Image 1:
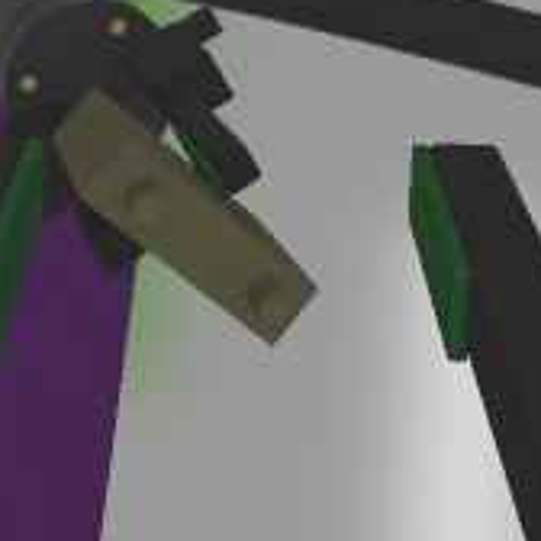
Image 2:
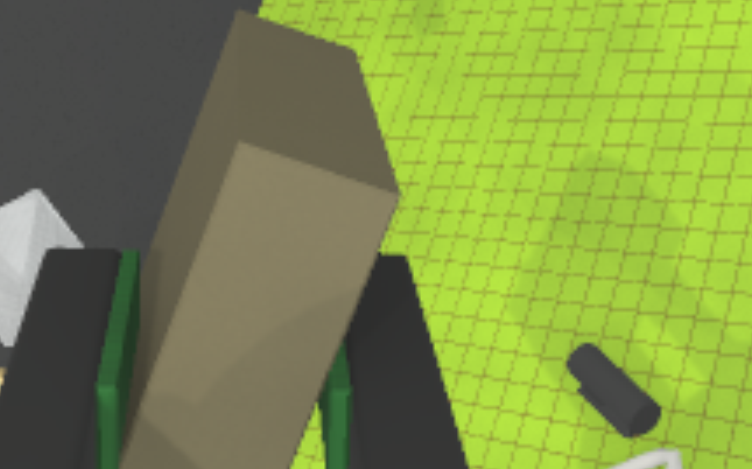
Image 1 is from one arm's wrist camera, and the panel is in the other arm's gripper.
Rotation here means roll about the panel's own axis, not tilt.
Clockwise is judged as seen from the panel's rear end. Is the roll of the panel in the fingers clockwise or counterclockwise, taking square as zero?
Clockwise

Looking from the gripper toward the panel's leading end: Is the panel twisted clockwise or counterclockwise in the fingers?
Clockwise
